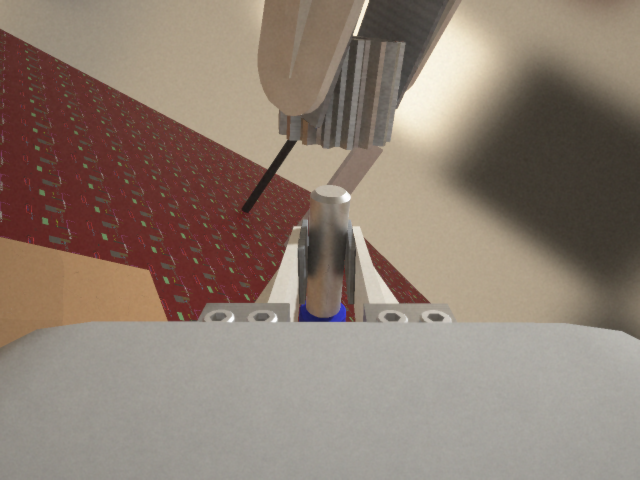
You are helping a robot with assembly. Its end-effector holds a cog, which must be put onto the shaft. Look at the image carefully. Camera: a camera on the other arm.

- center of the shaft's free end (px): (330, 190)
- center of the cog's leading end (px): (334, 133)
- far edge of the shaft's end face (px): (331, 185)
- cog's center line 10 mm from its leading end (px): (337, 94)
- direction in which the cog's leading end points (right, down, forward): [-0.08, 0.88, 0.47]
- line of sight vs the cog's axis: 76°
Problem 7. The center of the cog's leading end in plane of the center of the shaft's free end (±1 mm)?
no
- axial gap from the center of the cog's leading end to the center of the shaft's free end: 25 mm
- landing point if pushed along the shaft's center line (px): (328, 216)
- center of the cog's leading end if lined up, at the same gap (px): (335, 116)
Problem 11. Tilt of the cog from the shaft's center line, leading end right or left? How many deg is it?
1° left
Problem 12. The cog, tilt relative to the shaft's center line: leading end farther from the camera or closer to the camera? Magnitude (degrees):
2° closer
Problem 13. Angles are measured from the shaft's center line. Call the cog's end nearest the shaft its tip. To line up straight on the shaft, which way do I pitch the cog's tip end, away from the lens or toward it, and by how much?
Away from the lens, 2°
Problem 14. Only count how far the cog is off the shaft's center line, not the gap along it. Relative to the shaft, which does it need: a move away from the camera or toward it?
away
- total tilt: 2°
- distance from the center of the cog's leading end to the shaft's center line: 19 mm
